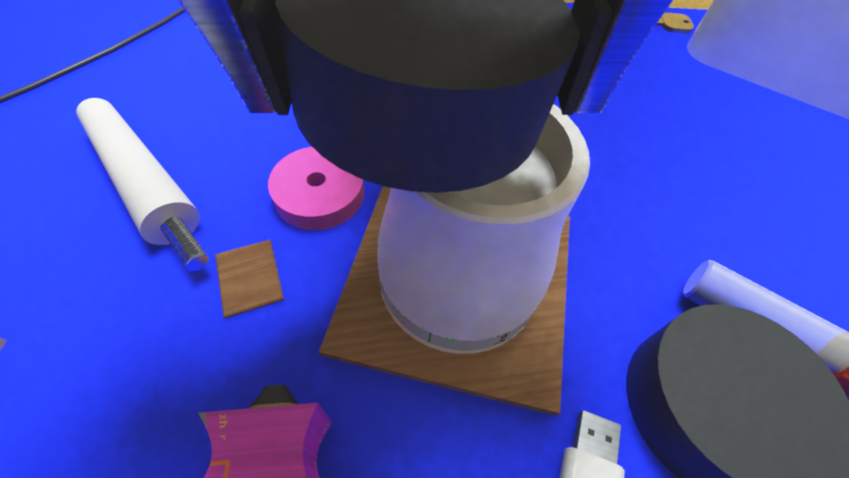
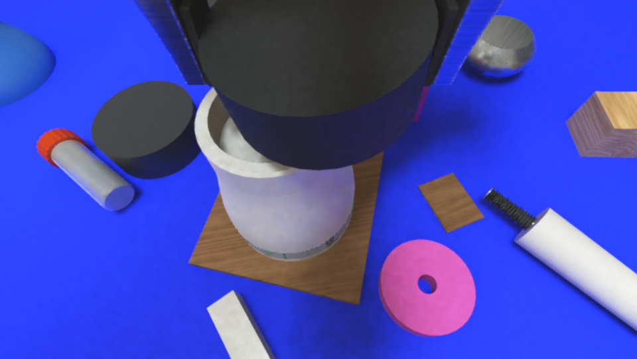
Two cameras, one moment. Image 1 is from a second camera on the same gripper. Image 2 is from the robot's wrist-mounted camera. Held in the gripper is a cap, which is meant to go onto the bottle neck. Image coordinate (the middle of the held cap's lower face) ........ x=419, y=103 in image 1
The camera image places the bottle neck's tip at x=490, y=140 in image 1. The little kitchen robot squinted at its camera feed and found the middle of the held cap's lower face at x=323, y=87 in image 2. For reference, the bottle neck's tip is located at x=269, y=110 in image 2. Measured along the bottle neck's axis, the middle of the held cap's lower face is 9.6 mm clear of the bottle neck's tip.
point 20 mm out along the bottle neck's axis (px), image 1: x=508, y=66
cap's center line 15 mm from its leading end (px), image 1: x=427, y=37
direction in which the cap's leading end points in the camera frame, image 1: [-0.11, 0.60, 0.80]
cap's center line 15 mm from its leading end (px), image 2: x=317, y=44
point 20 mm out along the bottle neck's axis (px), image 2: x=255, y=58
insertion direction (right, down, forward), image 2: [0.05, 0.49, 0.87]
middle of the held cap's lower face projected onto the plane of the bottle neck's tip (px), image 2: x=324, y=110
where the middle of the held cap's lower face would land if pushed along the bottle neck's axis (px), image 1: x=418, y=136
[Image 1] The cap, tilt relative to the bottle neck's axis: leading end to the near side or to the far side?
near side
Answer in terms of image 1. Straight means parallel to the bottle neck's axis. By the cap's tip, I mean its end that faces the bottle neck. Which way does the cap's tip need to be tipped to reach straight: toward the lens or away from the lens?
Away from the lens, by 4°.
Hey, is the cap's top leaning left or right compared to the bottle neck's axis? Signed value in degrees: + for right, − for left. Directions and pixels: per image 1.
+4
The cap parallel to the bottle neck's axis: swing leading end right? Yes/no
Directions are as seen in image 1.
yes
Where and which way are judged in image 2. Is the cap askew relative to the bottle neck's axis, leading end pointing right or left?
right
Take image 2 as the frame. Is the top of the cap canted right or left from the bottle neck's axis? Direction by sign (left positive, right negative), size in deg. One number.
+4
